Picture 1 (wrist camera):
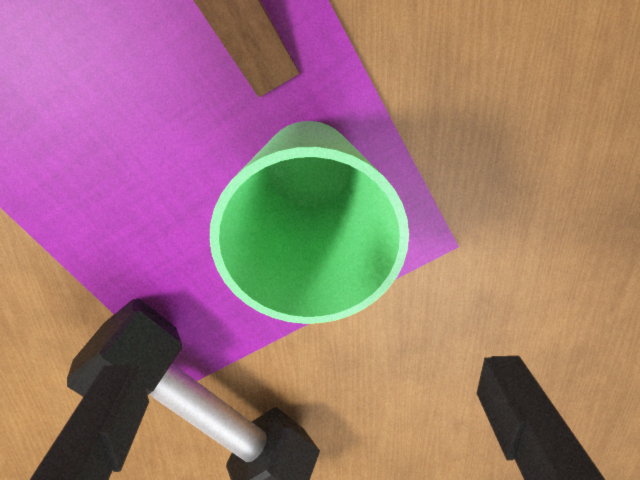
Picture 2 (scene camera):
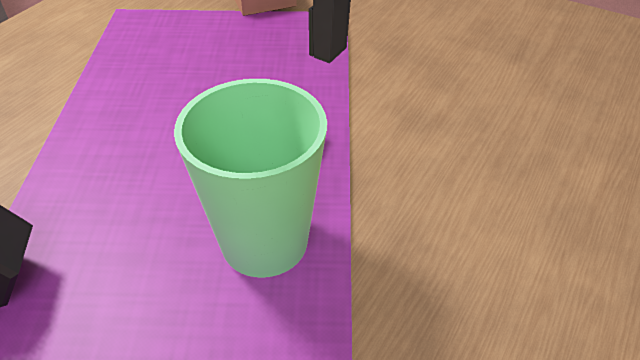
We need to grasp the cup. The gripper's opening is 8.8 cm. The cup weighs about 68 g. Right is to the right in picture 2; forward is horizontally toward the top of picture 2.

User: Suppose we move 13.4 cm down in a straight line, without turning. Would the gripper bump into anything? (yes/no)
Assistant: no
